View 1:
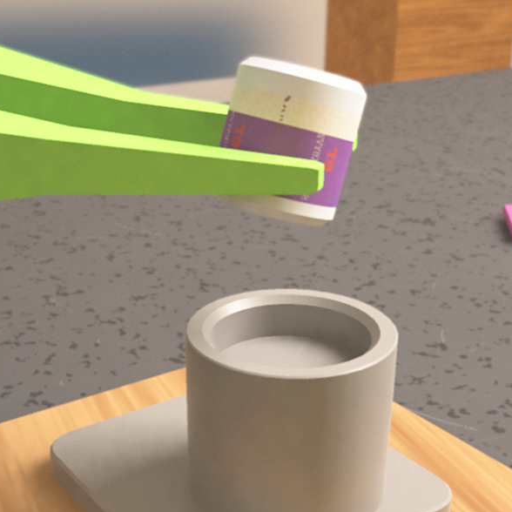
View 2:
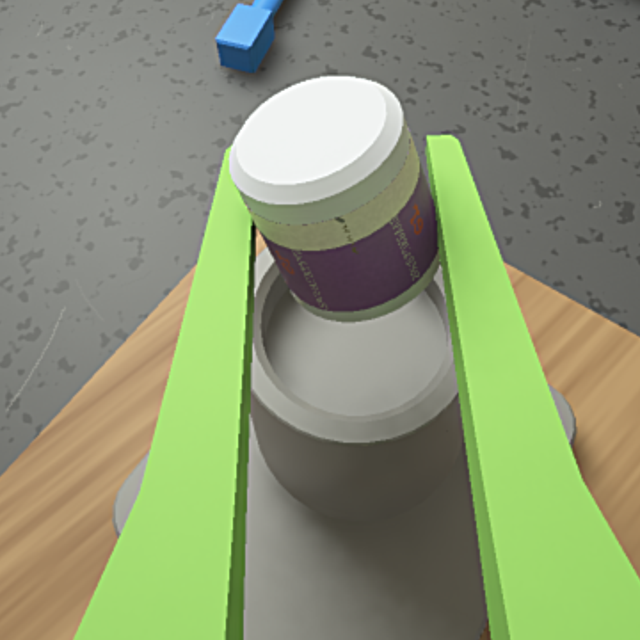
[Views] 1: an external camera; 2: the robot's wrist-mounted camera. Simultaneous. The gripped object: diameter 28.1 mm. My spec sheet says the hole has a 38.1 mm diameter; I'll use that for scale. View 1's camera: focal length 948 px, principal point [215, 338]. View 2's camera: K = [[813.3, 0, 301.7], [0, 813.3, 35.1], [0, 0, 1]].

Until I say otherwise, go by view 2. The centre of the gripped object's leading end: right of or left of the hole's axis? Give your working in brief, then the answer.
Bottom at [367, 259], hole at [354, 315]
Gap along the axis ≈ 28.9 mm
Pushed straight in, it lands at [368, 339]
Its miss has a component of 13.7 px right
Scale that way ≈ 5.05 px/mm
Offset = 13.7 / 5.05 = 2.7 mm
Final answer: Right
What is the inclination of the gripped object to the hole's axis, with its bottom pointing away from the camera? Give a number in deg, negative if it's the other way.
-10
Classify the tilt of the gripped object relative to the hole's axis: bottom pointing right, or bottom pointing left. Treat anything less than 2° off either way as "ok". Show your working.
Bottom at [367, 259]
30 mm back along its center line: [311, 130]
If it were straight, that would be at [364, 147]
The difference has a component of 53.4 px left
At about 6.67 px/mm, that's 53.4 / 6.67 = 8.0 mm
Its rear end leans asin(8.0 / 30) = 15° that way, so its bottom points right
Final answer: Right
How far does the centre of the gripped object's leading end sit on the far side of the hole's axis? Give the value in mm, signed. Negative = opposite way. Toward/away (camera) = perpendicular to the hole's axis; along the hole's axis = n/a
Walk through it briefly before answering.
View 2: bottom at [367, 259], hole at [354, 315]
View 1: bottom at [268, 211], hole at [290, 328]
Let g be the gap along the axis, d the offset away from view 2's camera, and s the offset to the right in view 2
s ≈ 2.7 mm
In view 2 it looks 9.0 mm out along the axis: 0.47 g + 0.88 d - 0.01 s = 9.0
In view 1 it looks 25.8 mm out along the axis: 0.91 g - 0.11 d - 0.4 s = 25.8
Solving: g = 28.9 mm, d = -5.2 mm
Final answer: -5.2
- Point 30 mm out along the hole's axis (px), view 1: [294, 205]
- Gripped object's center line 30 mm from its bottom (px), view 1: [304, 75]
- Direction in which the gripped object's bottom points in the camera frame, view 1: [-0.24, 0.94, 0.23]
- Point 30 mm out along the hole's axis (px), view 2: [350, 230]
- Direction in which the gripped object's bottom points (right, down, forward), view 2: [0.32, 0.80, 0.51]
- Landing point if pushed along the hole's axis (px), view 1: [266, 329]
